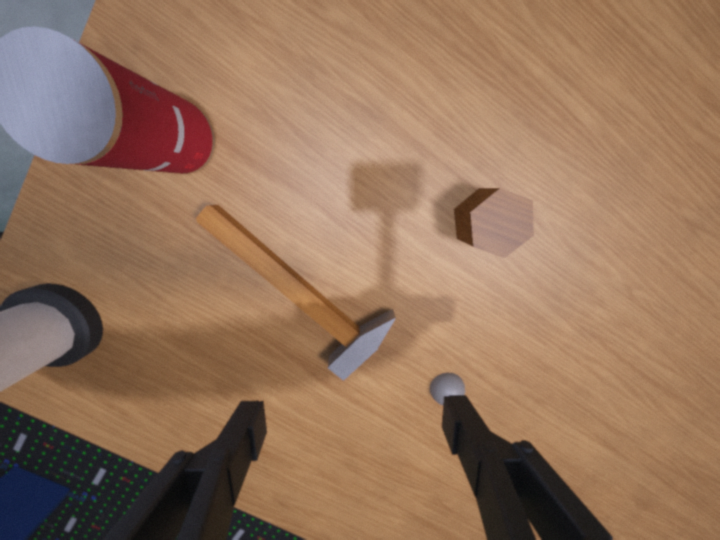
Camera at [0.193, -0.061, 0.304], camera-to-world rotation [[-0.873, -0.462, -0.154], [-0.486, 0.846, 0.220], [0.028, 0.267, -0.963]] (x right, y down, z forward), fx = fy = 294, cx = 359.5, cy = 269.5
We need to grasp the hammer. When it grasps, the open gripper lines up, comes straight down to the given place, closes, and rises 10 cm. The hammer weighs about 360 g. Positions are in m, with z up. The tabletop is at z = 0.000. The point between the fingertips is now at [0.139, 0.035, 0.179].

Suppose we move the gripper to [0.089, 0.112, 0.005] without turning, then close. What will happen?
It slips out as the fingers close.
